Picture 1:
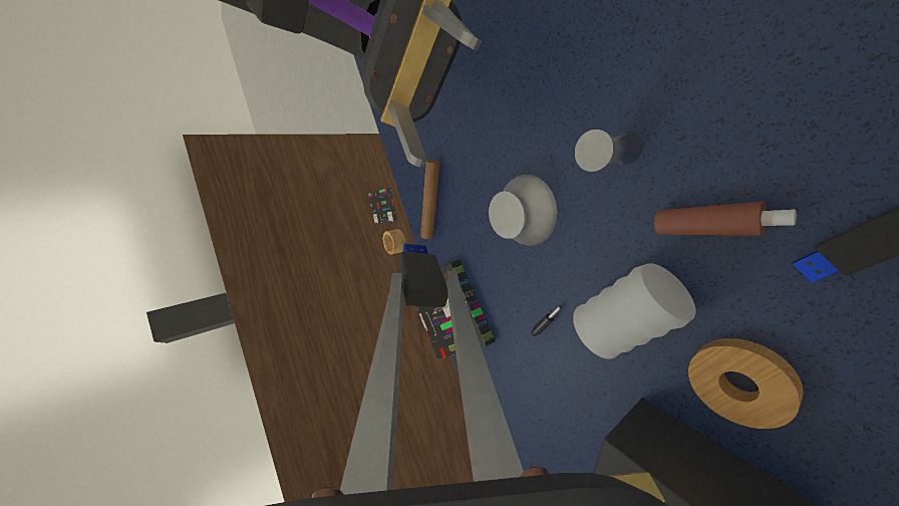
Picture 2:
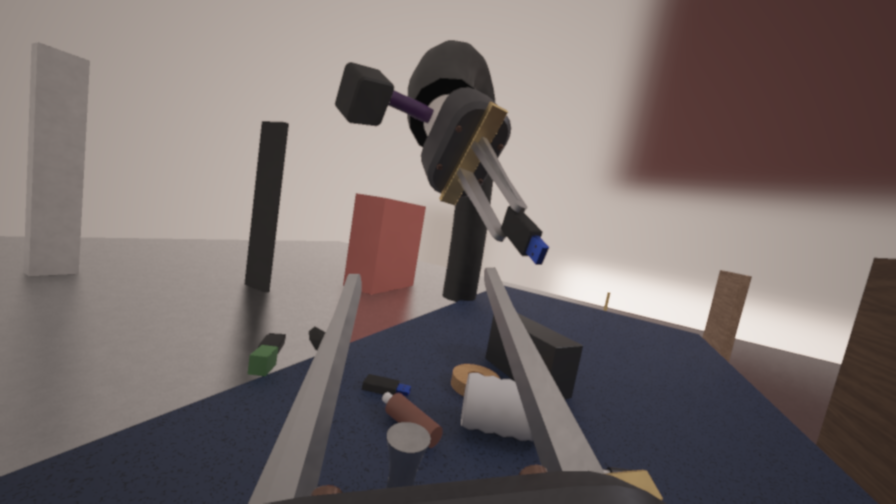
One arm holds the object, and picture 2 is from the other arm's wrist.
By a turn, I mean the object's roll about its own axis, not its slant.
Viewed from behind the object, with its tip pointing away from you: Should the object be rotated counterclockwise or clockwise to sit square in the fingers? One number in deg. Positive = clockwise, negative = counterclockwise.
-14.0
